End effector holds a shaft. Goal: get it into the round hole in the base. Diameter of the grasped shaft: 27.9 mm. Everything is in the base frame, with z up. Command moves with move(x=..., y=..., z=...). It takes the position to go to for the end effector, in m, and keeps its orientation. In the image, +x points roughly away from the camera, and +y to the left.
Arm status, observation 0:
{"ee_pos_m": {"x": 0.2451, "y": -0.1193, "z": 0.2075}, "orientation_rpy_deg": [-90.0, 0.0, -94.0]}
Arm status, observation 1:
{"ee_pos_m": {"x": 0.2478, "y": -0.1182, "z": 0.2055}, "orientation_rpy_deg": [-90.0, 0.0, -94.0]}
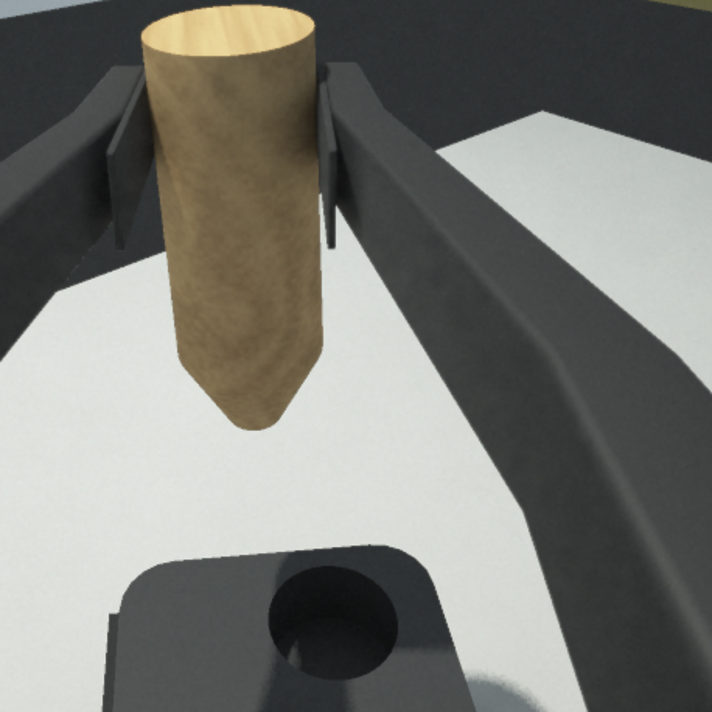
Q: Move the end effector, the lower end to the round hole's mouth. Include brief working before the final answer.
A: Now at {"x": 0.2478, "y": -0.1182, "z": 0.2055}
Move by {"x": -0.0051, "y": -0.0155, "z": -0.0529}
x: 0.2478 - 0.0051 = 0.2427
y: -0.1182 - 0.0155 = -0.1337
z: 0.2055 - 0.0529 = 0.1526
=> move(x=0.2427, y=-0.1337, z=0.1526)
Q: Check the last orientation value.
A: [-90.0, 0.0, -94.0]
